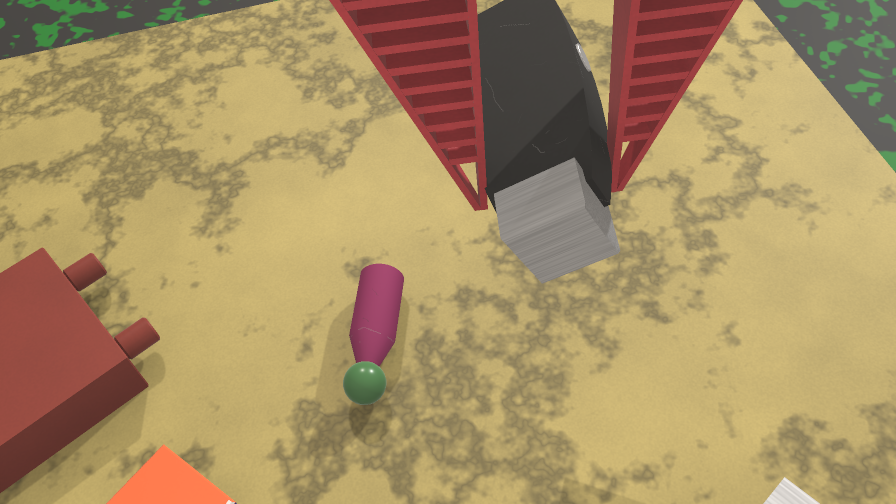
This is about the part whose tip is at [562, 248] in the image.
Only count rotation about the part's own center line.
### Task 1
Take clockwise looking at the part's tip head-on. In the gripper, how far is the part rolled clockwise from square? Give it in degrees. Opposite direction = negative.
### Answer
-27

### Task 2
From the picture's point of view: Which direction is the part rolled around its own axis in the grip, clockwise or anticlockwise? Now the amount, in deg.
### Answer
anticlockwise, 27 degrees

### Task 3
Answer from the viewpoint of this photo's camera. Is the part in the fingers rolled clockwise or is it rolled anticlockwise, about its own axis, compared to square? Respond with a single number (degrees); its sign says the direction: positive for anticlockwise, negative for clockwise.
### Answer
27
